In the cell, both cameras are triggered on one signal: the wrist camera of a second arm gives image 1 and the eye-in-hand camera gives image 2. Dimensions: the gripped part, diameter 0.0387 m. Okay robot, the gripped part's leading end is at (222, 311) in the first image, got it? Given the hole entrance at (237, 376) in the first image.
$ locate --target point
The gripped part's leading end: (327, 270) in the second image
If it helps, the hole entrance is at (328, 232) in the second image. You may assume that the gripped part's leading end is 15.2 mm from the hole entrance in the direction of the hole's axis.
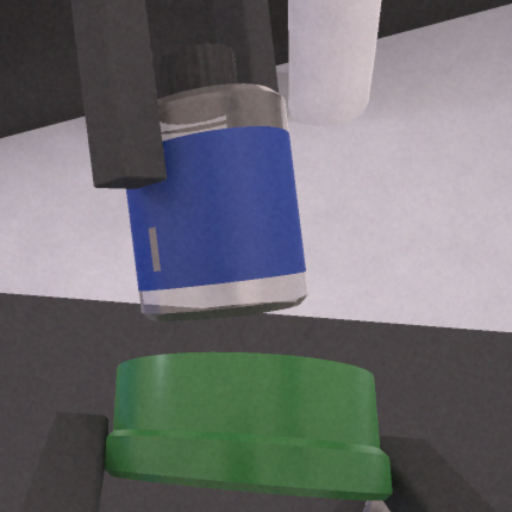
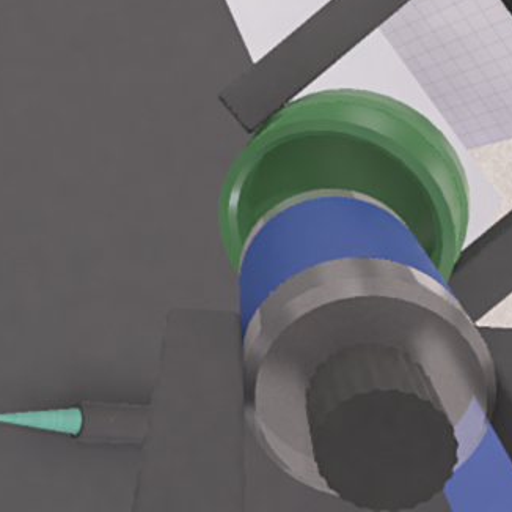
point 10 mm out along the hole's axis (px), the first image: (237, 334)
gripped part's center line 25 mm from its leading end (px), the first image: (210, 207)
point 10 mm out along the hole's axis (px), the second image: (317, 250)
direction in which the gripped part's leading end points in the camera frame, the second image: [0.11, -0.23, 0.97]
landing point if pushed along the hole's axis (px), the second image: (343, 241)
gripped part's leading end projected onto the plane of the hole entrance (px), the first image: (222, 374)
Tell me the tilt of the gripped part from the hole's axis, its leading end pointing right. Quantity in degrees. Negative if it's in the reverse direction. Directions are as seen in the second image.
-17
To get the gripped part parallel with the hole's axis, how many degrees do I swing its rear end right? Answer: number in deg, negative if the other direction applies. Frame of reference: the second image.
-17
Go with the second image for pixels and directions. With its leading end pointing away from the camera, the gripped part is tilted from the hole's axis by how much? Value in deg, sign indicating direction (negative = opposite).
+13
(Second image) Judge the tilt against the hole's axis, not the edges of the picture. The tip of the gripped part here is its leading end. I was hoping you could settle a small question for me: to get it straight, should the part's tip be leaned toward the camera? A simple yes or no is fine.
Yes
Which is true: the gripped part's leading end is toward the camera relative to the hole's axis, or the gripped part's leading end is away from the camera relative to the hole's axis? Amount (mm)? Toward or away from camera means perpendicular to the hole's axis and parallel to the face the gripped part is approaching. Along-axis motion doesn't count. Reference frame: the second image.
0 mm
